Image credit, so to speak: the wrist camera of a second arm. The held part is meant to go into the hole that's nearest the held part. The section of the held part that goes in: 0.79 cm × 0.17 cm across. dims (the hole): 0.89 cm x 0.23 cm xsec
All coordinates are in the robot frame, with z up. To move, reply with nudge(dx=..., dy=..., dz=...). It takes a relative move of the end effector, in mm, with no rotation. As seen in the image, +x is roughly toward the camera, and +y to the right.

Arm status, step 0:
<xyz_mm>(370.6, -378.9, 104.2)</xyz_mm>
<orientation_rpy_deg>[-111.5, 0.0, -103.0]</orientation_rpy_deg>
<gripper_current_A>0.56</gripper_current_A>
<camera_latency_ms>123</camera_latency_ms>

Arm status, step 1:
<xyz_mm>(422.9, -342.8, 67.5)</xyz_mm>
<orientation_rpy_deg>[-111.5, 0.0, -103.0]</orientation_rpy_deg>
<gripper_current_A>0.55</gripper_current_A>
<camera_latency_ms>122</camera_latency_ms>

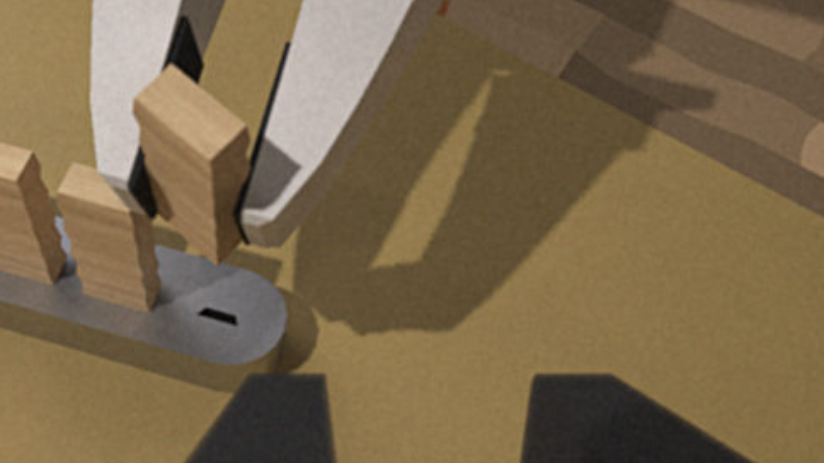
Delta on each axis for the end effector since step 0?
(52.3, 36.1, -36.7)
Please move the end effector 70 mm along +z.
nudge(dx=0.0, dy=0.0, dz=70.0)
